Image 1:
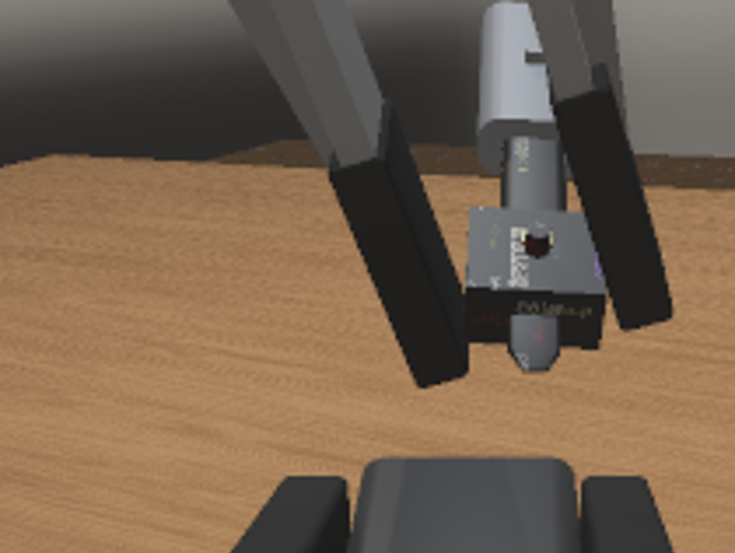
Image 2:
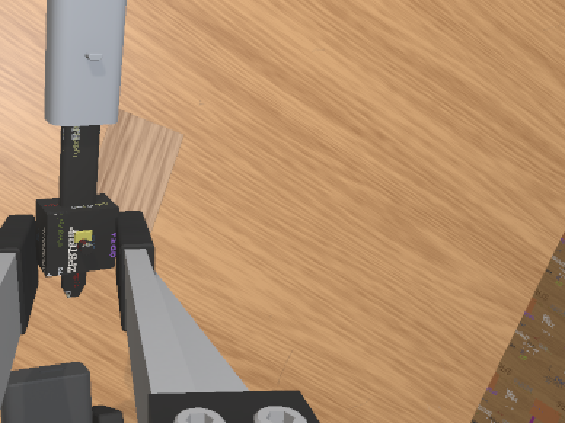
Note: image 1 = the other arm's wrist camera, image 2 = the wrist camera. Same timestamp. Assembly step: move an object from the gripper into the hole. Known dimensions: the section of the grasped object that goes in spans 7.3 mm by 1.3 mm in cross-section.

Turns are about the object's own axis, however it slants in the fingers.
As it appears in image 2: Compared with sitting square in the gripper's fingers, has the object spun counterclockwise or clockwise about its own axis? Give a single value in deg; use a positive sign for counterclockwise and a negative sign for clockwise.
+20.7
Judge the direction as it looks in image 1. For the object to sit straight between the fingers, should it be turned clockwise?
no
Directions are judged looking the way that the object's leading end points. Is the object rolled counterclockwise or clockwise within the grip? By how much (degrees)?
counterclockwise, 20.7°
